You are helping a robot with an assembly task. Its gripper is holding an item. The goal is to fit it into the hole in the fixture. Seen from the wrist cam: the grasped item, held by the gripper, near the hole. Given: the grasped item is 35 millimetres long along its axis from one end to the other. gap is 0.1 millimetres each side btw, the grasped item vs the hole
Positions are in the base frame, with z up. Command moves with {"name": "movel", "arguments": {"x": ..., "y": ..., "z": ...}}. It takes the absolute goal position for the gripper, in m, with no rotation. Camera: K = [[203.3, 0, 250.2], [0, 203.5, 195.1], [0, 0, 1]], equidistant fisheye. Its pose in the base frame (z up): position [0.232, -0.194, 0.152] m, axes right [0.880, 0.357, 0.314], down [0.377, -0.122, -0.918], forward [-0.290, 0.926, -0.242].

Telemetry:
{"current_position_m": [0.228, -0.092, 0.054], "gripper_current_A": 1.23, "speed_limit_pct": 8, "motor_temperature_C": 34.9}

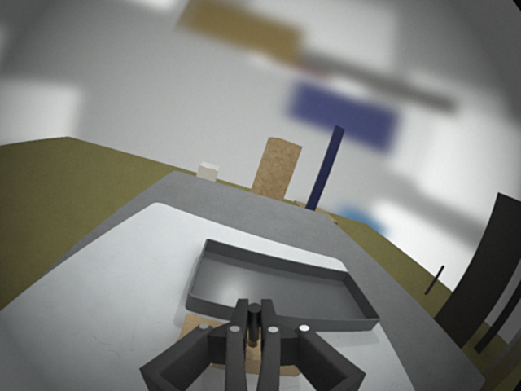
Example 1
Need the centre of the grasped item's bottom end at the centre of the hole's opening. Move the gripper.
{"name": "movel", "arguments": {"x": 0.229, "y": -0.091, "z": 0.046}}
